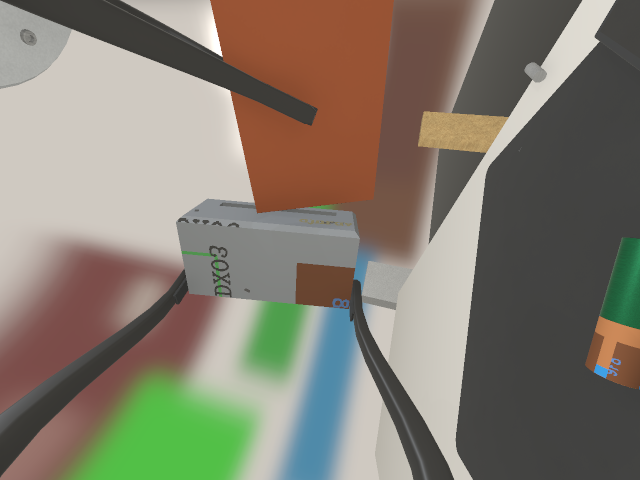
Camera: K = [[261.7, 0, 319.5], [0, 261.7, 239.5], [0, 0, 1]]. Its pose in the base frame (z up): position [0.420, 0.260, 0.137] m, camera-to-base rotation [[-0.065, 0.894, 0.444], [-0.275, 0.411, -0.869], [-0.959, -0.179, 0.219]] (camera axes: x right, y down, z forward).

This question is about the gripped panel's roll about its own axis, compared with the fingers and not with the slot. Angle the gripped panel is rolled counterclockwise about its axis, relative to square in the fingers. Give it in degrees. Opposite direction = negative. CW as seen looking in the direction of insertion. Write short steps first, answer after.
Across its leading end, its midline runs from (257, 211) to (372, 197)
Square in the fingers, that would run from (258, 204) to (374, 204)
So it's rolled about 13° counterclockwise
Final answer: 13

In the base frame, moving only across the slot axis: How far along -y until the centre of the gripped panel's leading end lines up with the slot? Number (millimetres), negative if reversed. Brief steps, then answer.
Move right ≈ -16.7 mm, along [0.01, -0.34, -0.94]
Move to the far side ≈ 2.8 mm, along [0.00, -0.94, 0.34]
y: -16.7 × -0.34 + 2.8 × -0.94 = 3.0 mm
Final answer: -3.0

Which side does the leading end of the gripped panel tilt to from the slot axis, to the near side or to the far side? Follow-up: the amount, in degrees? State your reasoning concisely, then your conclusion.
If it were straight, the gripped panel would be seen about 71° from end-on
It's seen about 59° from end-on
Its back end leans 71 - 59 = 12° to the near side, so its leading end points to the far side
Final answer: Far side, 12°

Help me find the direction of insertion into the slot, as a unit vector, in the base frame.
[1.00, 0.00, 0.01]

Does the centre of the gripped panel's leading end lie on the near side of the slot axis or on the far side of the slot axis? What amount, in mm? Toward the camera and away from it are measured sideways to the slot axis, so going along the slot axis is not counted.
Near side, 2.8 mm

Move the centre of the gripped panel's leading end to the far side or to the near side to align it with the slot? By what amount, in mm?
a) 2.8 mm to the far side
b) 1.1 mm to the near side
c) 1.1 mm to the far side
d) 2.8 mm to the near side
a

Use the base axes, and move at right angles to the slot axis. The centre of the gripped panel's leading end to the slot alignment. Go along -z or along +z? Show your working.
Move right ≈ -16.7 mm, along [0.01, -0.34, -0.94]
Move to the far side ≈ 2.8 mm, along [0.00, -0.94, 0.34]
z: -16.7 × -0.94 + 2.8 × 0.34 = 16.6 mm
Final answer: +z

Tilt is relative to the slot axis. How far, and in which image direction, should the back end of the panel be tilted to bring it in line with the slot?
7° to the right

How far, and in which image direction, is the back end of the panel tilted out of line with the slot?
7° to the left

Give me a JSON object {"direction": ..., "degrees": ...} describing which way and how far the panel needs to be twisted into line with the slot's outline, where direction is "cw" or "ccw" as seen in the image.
{"direction": "cw", "degrees": 13}

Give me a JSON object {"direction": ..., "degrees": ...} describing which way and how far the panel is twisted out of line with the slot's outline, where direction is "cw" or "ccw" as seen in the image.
{"direction": "ccw", "degrees": 13}
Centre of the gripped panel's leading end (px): (316, 204)
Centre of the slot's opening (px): (278, 209)
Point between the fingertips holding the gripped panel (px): (315, 116)
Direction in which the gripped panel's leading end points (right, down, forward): [0.04, 0.78, 0.62]
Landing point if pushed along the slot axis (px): (315, 213)
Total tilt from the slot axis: 13°
